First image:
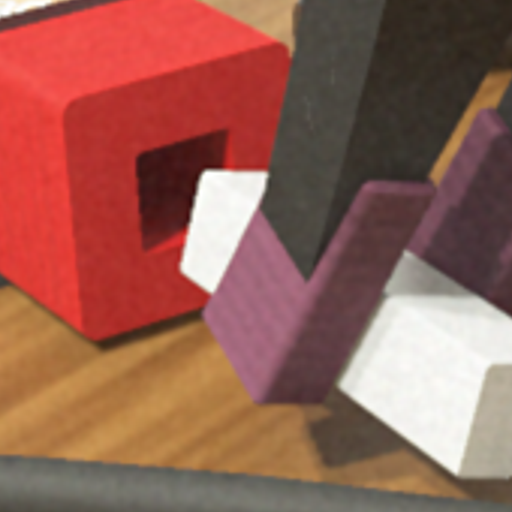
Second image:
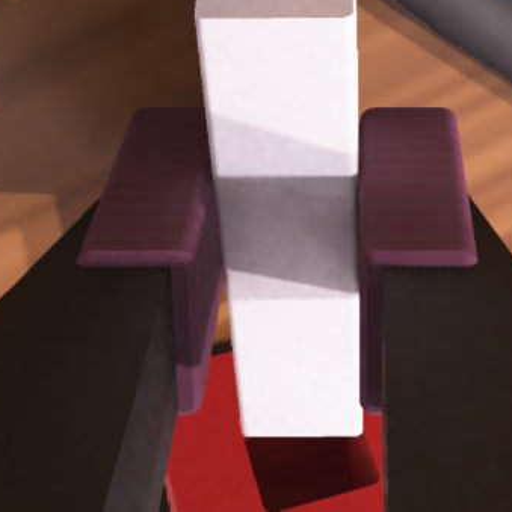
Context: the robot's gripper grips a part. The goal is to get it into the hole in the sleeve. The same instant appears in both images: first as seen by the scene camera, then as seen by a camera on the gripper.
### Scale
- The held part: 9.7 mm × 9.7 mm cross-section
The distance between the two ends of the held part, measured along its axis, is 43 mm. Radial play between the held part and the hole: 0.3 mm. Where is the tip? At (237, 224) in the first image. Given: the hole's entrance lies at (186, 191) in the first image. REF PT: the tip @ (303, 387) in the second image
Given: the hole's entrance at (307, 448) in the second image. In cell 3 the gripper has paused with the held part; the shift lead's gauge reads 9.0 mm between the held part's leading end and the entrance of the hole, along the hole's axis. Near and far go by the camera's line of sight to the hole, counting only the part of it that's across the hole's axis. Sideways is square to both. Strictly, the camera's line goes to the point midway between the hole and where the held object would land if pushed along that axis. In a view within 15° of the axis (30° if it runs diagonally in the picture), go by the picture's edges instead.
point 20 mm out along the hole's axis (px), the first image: (303, 262)
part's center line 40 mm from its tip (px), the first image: (499, 405)
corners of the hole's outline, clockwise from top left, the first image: (134, 154), (230, 126), (237, 227), (142, 256)
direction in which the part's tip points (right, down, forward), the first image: [-0.48, -0.39, 0.78]
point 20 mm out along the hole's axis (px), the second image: (299, 305)
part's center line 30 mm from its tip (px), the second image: (286, 119)
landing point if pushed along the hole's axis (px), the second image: (307, 447)
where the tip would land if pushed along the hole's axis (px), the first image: (186, 192)

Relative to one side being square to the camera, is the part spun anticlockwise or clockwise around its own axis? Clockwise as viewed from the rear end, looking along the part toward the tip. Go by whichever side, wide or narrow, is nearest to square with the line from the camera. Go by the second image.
clockwise

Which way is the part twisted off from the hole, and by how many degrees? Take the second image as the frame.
Clockwise, 17°

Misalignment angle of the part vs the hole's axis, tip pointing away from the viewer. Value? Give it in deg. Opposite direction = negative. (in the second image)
-2

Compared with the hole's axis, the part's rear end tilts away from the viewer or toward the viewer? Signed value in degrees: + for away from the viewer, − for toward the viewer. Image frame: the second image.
2

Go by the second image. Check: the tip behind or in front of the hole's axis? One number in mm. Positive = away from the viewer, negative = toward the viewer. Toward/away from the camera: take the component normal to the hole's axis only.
0.2

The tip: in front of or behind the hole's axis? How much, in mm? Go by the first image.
behind, 0.1 mm
